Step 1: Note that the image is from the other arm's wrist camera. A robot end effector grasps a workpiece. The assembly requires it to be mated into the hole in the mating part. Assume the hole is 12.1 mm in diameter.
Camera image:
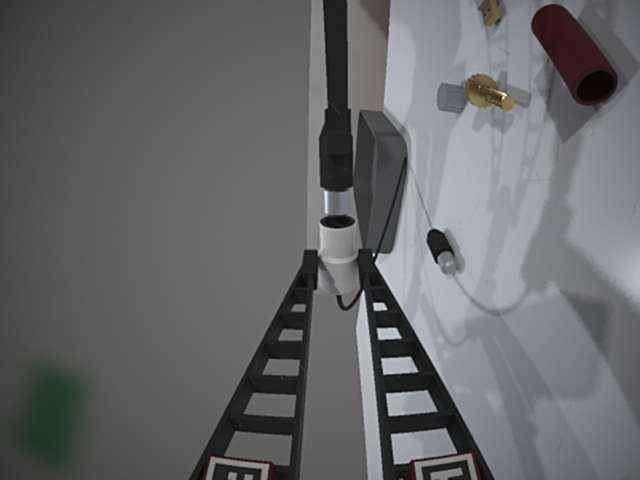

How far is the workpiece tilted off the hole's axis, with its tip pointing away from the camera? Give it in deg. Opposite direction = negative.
-5

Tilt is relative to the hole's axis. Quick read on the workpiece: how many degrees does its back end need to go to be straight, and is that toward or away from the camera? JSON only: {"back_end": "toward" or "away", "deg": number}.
{"back_end": "toward", "deg": 5}

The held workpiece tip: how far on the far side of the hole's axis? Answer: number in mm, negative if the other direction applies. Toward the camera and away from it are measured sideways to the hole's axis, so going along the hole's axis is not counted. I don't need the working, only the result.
+2.8

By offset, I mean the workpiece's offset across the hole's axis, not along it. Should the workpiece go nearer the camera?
Yes

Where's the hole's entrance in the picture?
(337, 221)

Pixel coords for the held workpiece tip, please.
(337, 214)

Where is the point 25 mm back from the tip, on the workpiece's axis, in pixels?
(336, 161)

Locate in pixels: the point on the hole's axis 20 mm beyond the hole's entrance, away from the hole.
(336, 179)

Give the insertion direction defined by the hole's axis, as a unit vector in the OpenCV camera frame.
[0.04, 0.89, 0.46]

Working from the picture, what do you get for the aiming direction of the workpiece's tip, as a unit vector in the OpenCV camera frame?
[0.03, 0.93, 0.37]

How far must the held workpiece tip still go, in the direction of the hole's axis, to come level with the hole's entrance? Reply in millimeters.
2.0 mm

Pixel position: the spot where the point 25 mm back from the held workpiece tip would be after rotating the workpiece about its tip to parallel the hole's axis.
(336, 162)

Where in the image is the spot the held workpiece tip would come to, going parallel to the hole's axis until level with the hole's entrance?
(337, 218)
